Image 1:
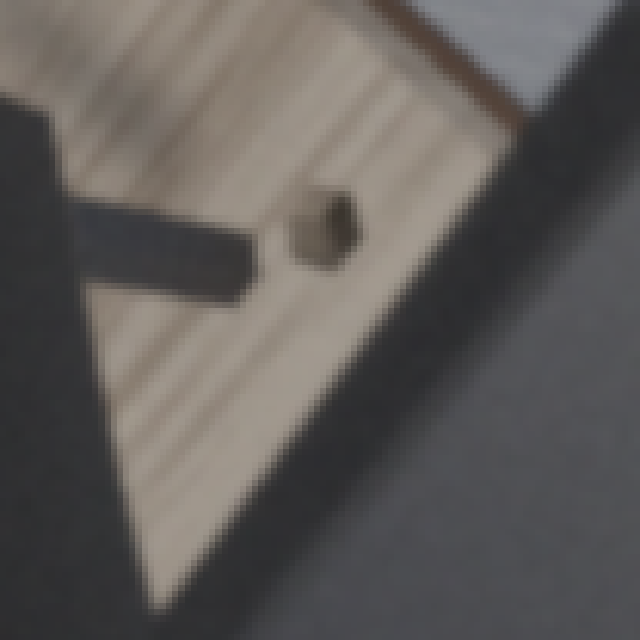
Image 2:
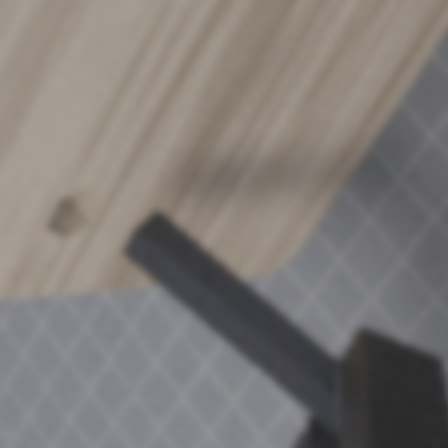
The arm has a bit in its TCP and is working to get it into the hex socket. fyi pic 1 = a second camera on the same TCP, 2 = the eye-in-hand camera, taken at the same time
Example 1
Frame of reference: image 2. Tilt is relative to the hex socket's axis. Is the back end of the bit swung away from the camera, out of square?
Yes
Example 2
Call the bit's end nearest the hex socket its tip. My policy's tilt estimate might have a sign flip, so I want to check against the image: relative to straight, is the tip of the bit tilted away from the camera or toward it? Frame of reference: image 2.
The tip is tilted toward the camera.
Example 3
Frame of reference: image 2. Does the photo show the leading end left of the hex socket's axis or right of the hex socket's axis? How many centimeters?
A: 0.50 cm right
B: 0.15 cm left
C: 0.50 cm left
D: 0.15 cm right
A
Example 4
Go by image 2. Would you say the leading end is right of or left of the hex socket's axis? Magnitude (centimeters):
0.50 cm right
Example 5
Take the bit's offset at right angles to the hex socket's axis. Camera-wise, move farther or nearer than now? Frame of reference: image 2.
Farther
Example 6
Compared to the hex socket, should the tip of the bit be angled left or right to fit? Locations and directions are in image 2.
Right.
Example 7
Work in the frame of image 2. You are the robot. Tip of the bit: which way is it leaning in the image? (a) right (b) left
b
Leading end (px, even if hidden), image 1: [232, 267]
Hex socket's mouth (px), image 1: [322, 227]
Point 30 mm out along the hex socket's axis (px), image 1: [164, 244]
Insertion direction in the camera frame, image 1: [0.59, -0.04, 0.81]
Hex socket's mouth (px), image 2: [76, 212]
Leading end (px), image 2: [142, 232]
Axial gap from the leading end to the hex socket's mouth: 0.99 cm
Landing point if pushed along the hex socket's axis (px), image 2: [99, 180]
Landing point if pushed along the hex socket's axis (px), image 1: [281, 260]
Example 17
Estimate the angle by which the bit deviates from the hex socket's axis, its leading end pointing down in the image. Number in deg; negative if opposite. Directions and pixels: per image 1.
12
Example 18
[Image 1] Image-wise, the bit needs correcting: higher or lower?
Higher
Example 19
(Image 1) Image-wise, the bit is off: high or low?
Low
